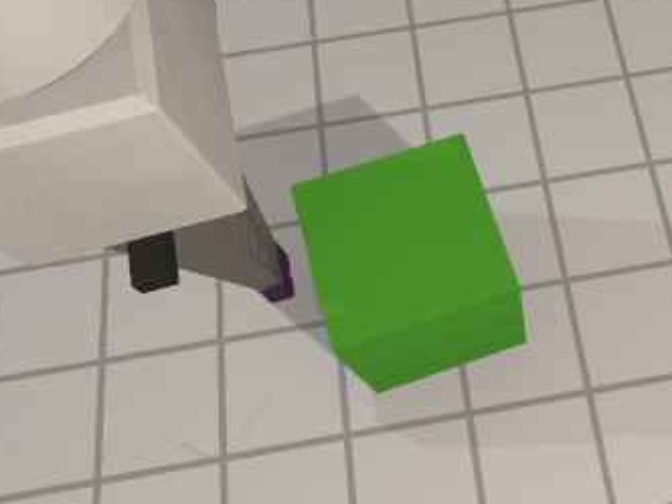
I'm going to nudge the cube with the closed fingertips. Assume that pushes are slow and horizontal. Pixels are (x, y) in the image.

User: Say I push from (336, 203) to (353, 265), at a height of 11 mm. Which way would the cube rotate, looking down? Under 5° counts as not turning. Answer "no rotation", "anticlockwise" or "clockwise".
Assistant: anticlockwise
